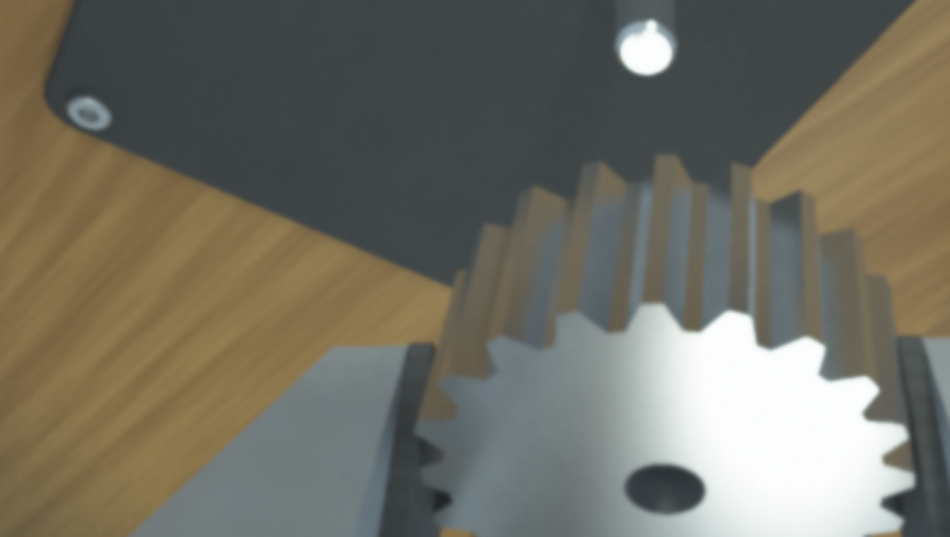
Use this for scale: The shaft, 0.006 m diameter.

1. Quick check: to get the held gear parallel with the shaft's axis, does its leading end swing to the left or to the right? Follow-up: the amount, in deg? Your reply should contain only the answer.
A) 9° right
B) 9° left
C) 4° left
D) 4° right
C
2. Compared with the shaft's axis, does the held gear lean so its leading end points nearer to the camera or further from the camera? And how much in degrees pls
6° further
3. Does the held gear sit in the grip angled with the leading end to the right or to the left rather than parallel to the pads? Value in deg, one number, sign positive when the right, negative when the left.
4
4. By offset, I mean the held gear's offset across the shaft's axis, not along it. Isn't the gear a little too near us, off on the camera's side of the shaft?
No
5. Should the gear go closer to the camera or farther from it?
Closer
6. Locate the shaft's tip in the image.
[646, 52]
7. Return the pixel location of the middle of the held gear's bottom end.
[675, 340]
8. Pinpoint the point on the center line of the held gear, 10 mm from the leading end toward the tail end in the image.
[669, 426]
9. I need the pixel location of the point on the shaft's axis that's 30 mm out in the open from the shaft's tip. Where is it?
[647, 273]
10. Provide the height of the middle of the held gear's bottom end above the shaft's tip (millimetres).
33.0
